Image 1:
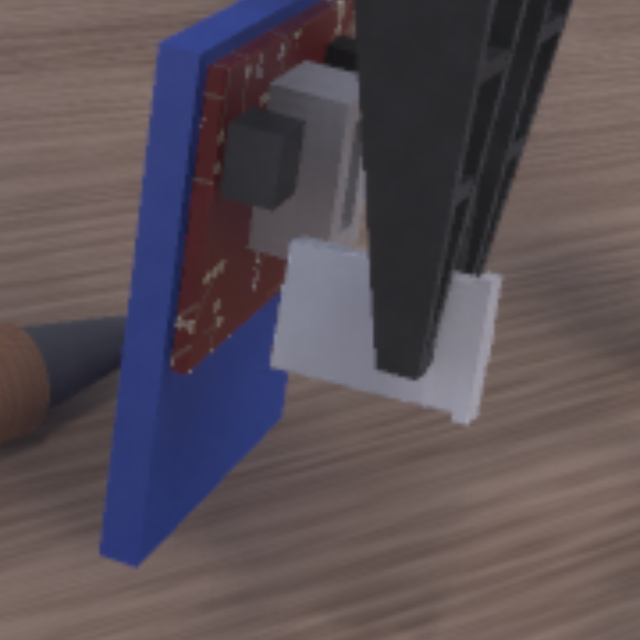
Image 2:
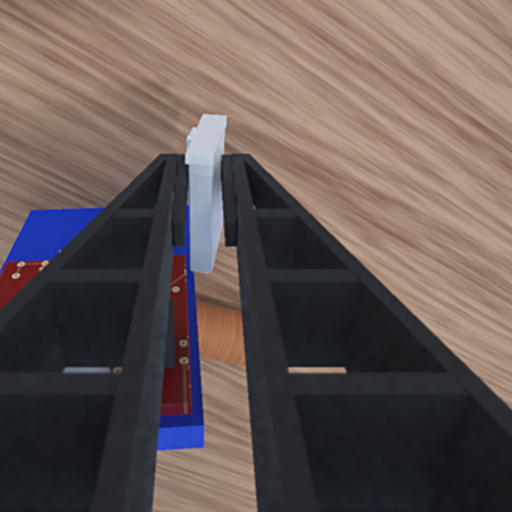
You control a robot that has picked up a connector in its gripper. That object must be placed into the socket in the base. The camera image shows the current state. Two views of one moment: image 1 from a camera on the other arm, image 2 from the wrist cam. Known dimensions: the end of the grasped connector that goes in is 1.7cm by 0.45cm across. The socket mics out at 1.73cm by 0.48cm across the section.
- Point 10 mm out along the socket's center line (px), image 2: (72, 245)
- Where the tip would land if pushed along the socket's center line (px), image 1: (269, 296)
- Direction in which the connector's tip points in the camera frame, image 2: [0.00, 0.89, 0.46]
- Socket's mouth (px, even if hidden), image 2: (78, 286)
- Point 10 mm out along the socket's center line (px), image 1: (418, 192)
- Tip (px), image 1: (285, 301)

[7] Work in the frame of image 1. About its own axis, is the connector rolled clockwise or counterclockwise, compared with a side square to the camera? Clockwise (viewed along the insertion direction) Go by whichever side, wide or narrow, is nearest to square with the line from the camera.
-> Counterclockwise
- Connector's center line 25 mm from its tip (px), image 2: (207, 144)
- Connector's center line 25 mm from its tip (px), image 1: (466, 345)
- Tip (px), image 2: (207, 247)
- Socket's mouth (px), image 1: (353, 174)
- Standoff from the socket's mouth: 2.4 mm

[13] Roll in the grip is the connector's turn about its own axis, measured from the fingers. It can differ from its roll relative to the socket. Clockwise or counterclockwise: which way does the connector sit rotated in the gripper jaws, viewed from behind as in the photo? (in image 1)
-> Clockwise

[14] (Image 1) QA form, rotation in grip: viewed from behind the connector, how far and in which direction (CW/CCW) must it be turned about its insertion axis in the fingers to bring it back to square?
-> 9° CCW
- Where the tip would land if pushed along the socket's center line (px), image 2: (207, 256)

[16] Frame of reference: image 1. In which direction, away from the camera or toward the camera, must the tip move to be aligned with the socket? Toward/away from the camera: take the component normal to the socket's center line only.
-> Away

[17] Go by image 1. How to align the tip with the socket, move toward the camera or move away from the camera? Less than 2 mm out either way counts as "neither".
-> Away

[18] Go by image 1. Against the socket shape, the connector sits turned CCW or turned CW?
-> CW

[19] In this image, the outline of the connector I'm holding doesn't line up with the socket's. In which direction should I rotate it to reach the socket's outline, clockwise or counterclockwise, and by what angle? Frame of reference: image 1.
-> Counterclockwise, 13°.

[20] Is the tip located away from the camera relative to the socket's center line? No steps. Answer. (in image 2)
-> Yes

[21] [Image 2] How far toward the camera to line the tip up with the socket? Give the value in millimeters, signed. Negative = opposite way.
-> 6.0
